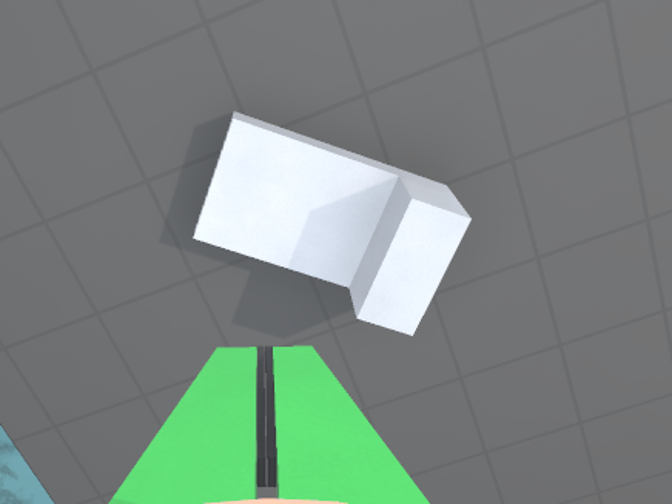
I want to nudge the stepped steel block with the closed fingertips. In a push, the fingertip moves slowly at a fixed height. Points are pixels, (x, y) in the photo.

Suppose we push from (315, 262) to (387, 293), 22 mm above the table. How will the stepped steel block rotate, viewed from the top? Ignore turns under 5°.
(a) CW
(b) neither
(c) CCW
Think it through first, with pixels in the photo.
In the photo, it goes mostly right.
The center of mass is at (351, 227). Projected to the push's height, it's at (353, 235).
The push's line passes below the center of mass.
Pushing right, below the center of mass, turns it counterclockwise.
Answer: c
